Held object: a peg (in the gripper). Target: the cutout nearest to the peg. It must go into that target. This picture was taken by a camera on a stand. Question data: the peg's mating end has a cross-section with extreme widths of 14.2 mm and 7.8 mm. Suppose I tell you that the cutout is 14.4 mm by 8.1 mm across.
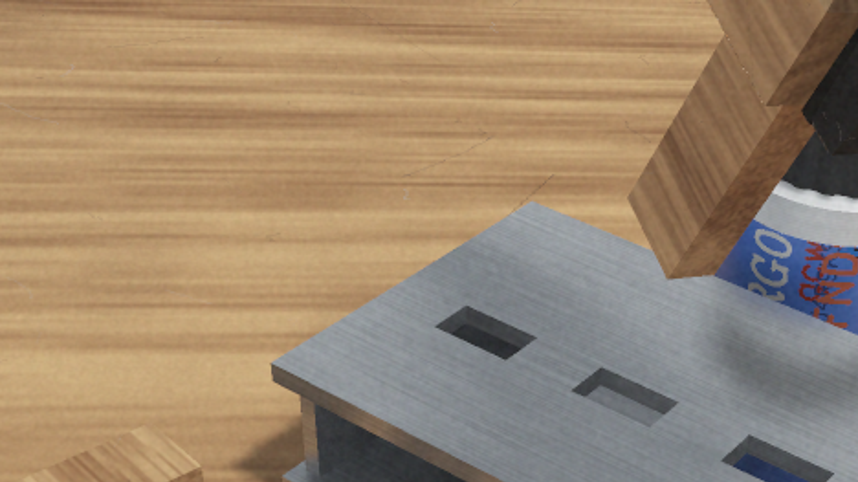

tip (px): (670, 236)
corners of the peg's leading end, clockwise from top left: (627, 198), (673, 195), (714, 275), (667, 279)
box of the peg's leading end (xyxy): [627, 195, 714, 279]
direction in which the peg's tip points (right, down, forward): [-0.38, 0.51, 0.77]
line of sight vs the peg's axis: 48°
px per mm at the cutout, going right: 6.6
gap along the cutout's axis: 29.8 mm
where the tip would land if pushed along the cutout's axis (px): (653, 409)
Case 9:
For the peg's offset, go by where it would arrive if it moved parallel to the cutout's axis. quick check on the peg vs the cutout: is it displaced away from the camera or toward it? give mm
toward the camera, 2.6 mm
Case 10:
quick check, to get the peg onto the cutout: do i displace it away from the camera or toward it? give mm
away from the camera, 2.6 mm
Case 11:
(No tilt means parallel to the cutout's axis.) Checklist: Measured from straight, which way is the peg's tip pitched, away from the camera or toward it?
The tip is pitched 15° away from the camera.
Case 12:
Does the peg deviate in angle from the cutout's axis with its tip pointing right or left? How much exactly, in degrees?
20° left
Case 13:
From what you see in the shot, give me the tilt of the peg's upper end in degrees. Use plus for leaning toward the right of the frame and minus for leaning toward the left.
20°
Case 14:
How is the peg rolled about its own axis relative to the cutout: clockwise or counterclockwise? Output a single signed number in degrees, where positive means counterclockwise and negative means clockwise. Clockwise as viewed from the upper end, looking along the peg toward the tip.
-27
